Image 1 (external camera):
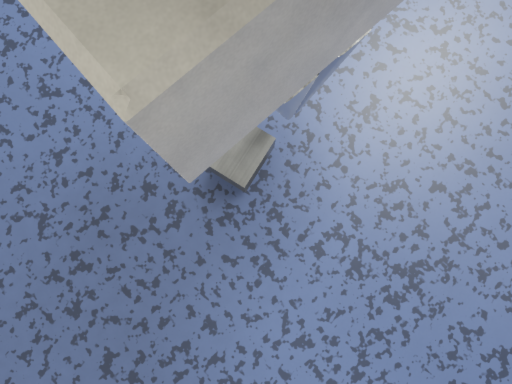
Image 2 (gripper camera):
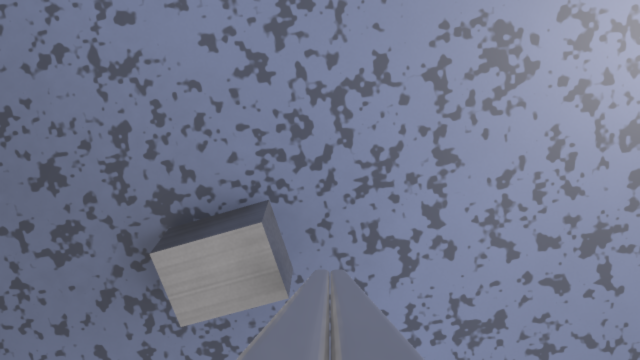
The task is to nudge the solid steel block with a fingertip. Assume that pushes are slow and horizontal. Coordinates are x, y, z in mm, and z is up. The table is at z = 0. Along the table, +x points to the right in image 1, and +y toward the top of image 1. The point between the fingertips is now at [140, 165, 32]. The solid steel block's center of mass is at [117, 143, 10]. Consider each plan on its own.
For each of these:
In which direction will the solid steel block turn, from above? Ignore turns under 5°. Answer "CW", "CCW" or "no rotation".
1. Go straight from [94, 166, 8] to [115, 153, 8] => CW
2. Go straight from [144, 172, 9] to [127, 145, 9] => CW
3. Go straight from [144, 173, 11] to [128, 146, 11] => CW
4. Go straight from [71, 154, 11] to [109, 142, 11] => CCW
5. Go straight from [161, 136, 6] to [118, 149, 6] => CCW
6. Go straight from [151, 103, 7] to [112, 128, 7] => CW
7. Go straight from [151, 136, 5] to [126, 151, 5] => CCW
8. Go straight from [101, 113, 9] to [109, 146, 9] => CW
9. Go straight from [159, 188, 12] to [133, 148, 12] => CW
